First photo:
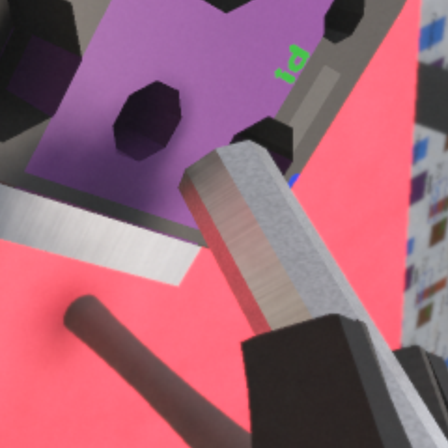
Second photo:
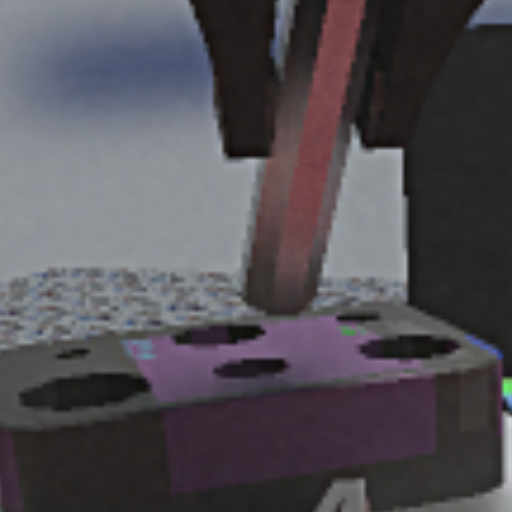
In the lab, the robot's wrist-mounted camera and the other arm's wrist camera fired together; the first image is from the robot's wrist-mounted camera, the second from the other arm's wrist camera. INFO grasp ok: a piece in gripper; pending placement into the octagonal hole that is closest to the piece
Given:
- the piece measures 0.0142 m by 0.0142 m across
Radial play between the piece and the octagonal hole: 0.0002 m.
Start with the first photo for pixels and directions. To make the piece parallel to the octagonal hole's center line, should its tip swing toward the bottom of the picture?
yes
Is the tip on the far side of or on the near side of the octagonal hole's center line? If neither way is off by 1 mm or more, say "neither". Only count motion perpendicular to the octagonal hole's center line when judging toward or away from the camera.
far side
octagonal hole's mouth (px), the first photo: (147, 122)
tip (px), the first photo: (221, 168)
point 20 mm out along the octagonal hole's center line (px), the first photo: (229, 164)
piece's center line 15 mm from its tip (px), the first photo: (263, 242)
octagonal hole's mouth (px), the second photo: (251, 367)
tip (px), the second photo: (276, 291)
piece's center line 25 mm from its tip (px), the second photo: (298, 181)
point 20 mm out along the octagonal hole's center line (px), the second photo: (243, 265)
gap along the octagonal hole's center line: 14.6 mm
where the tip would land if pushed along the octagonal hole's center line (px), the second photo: (281, 365)
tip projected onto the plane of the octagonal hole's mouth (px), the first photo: (163, 138)
